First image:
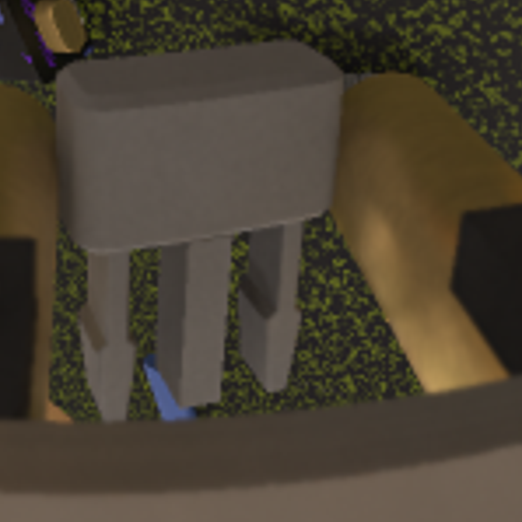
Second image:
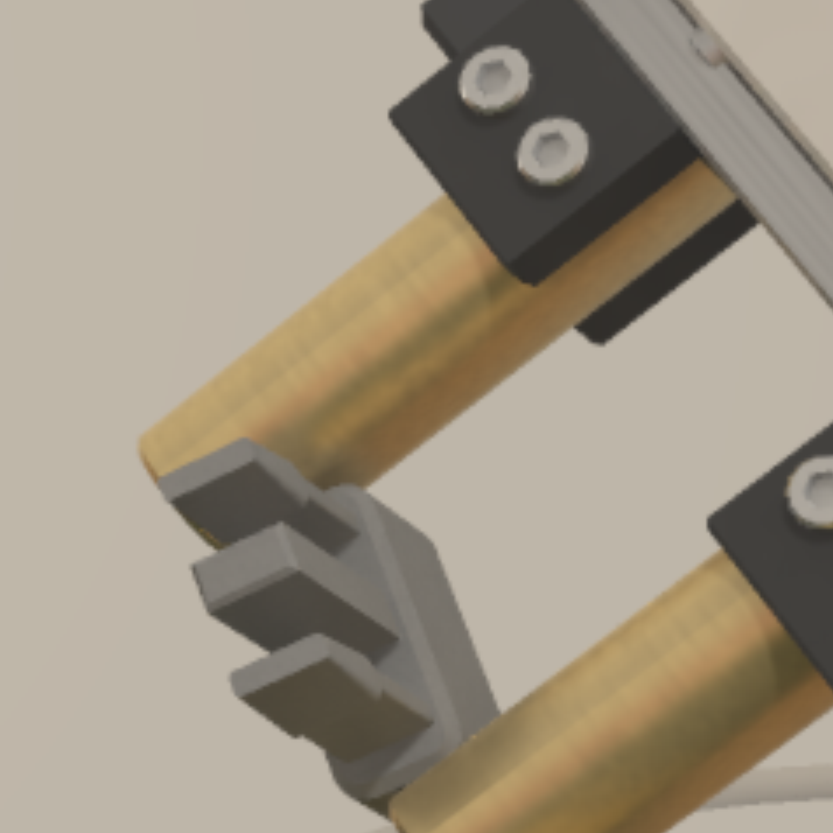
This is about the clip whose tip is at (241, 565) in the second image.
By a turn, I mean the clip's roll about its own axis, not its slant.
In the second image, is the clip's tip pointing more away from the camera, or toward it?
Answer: toward

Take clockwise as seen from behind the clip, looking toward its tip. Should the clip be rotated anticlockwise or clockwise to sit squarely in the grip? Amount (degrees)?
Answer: clockwise, 14 degrees
